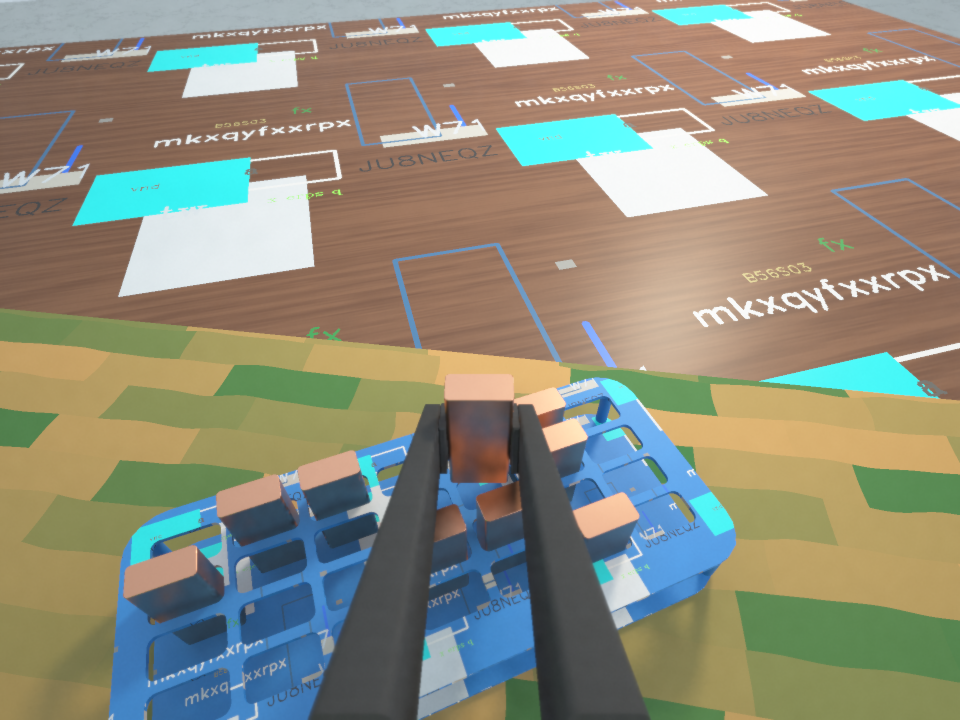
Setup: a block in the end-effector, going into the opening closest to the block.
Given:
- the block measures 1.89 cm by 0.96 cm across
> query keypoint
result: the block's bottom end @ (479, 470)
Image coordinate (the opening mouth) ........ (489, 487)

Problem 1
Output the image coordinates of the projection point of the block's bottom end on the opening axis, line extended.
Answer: (489, 466)

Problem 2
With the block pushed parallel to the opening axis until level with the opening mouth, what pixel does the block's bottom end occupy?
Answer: (479, 491)

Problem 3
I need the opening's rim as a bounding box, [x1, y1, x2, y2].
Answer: [454, 463, 524, 512]

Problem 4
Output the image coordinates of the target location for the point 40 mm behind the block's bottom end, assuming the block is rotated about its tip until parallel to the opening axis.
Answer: (478, 391)

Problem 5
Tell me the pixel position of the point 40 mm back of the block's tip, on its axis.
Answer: (479, 391)

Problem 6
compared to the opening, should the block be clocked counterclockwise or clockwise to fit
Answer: counterclockwise

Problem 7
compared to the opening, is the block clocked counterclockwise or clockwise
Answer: clockwise

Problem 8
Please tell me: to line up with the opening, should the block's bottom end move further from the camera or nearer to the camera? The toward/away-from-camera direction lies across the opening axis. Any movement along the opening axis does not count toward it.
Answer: further

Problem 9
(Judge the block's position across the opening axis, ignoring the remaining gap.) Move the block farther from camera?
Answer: Yes

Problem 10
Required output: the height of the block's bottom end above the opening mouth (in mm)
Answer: 13.3 mm

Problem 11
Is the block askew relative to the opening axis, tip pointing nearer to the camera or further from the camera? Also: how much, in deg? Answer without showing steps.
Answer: 0°
